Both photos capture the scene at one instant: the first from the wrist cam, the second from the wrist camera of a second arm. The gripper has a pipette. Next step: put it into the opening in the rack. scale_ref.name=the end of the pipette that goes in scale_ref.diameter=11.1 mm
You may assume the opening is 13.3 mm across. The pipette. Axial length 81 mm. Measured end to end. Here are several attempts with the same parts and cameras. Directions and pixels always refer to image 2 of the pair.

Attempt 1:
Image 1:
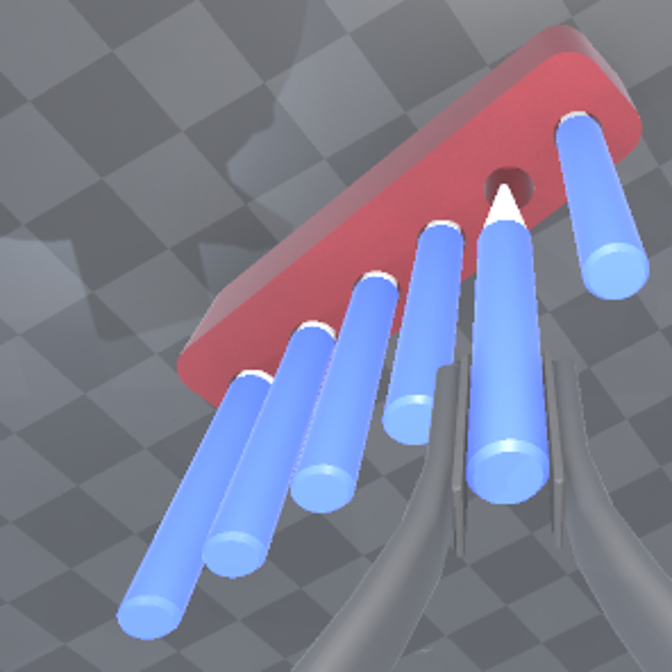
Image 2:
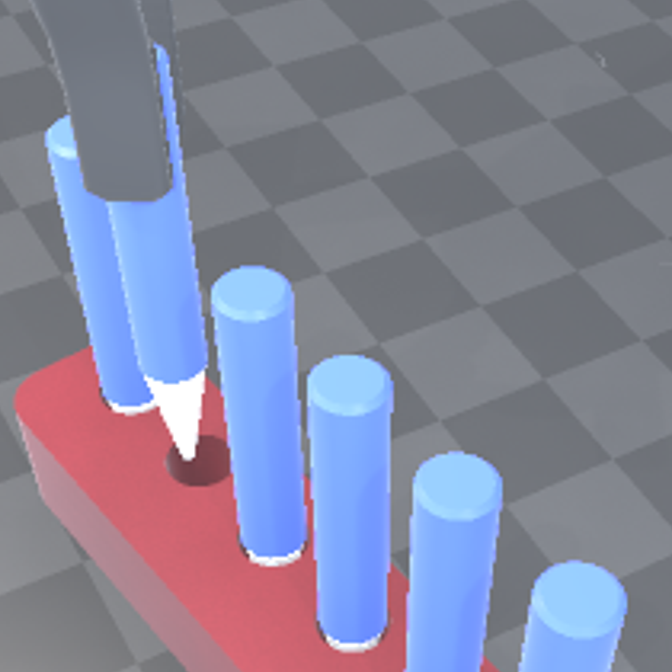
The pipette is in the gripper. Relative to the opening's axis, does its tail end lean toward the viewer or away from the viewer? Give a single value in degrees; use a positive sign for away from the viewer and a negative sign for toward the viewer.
0.0

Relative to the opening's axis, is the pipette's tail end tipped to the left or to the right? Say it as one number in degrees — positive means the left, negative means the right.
0.0

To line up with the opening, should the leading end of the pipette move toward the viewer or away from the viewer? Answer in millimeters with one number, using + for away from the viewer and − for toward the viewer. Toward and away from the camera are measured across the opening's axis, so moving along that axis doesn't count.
1
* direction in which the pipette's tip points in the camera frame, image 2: [-0.05, 0.58, 0.81]

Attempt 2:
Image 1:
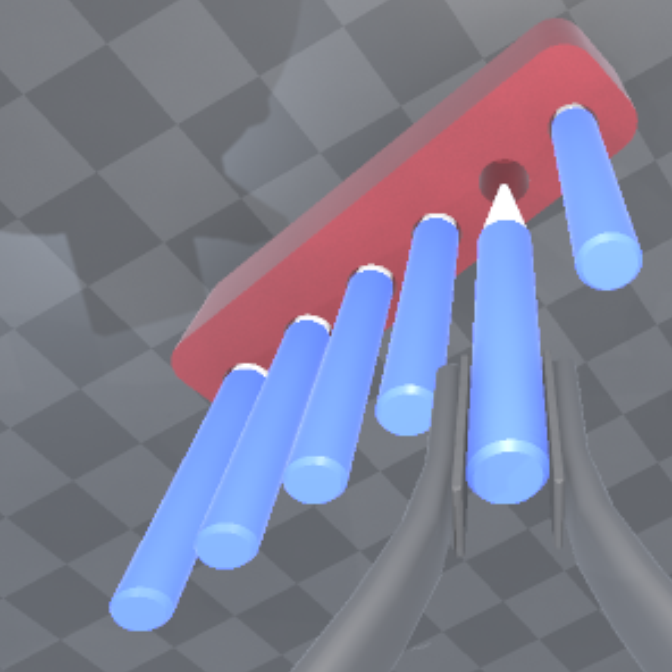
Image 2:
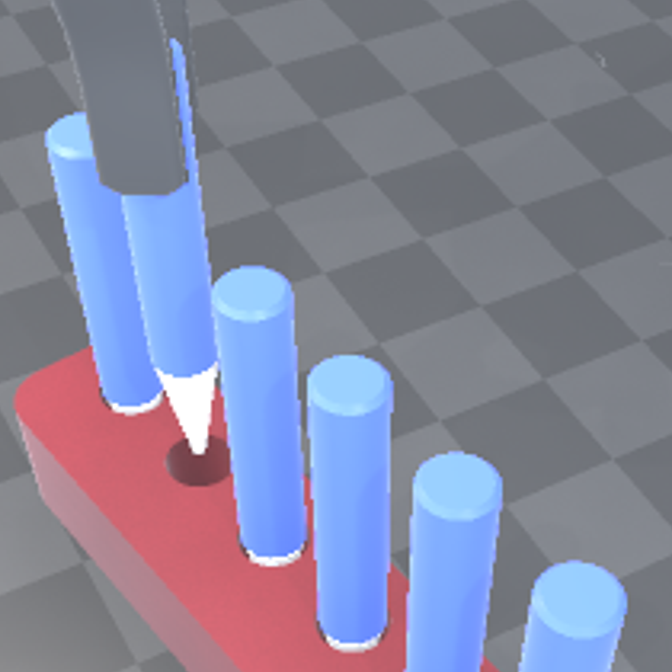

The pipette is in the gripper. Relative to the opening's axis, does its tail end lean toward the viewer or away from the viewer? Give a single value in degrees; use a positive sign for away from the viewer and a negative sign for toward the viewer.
0.0

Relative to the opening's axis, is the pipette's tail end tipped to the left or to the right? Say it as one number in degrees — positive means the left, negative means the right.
0.0

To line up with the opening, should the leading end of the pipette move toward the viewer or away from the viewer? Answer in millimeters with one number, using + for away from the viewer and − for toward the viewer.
0
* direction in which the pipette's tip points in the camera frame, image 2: [-0.05, 0.58, 0.81]

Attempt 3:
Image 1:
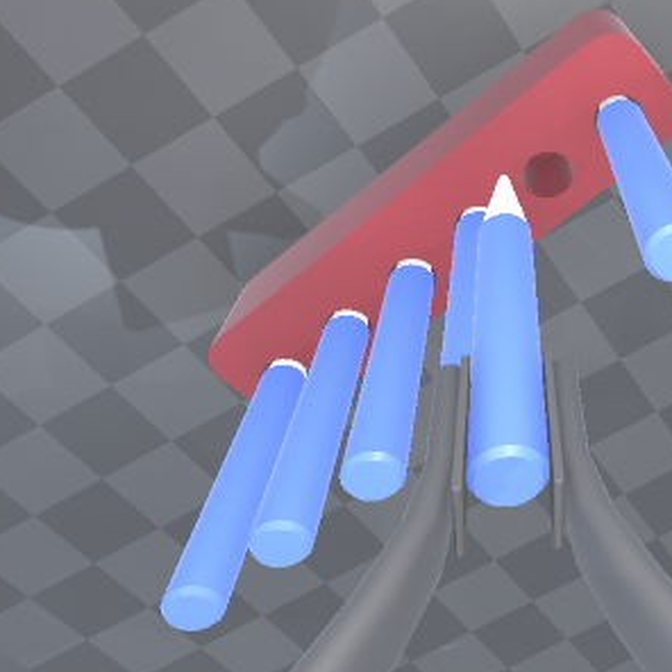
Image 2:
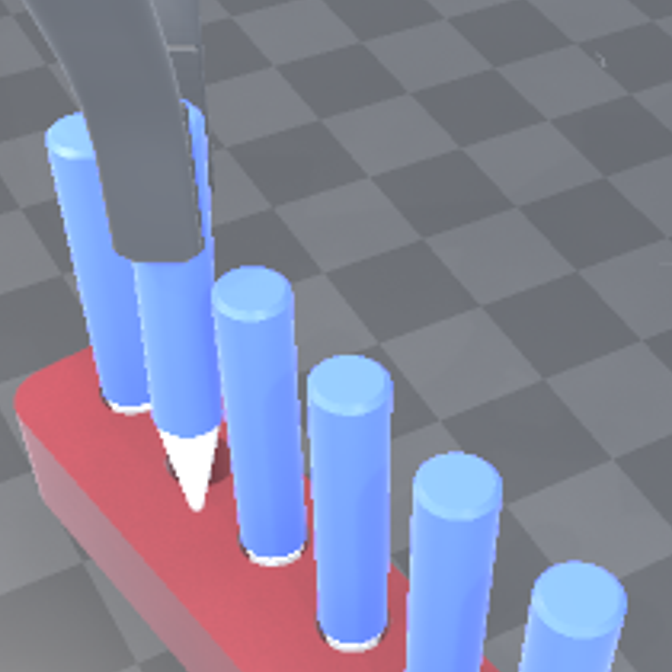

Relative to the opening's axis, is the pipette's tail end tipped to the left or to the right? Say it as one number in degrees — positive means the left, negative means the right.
-2.4

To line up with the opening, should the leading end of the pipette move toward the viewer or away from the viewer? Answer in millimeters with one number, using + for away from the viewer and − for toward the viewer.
11
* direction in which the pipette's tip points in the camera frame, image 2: [-0.10, 0.58, 0.81]
